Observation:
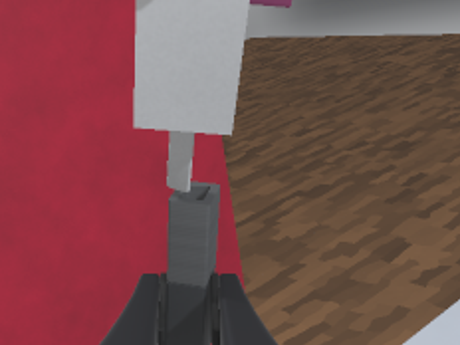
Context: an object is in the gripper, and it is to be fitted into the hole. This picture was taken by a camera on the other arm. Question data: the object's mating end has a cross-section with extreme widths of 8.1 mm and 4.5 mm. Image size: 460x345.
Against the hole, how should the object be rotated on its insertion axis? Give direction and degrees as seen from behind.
Clockwise 11.9°
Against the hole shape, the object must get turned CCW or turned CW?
CW
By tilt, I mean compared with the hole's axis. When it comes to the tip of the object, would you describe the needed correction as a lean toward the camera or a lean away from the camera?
Toward
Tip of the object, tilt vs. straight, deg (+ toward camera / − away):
-15.2°
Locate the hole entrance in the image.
(195, 192)
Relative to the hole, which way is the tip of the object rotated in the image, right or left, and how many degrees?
Left, 2.4 degrees
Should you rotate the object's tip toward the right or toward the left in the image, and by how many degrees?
Toward the right, 2.4°
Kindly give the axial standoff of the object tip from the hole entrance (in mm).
2.6 mm
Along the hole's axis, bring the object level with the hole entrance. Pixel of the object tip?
(178, 193)
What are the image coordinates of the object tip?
(178, 180)
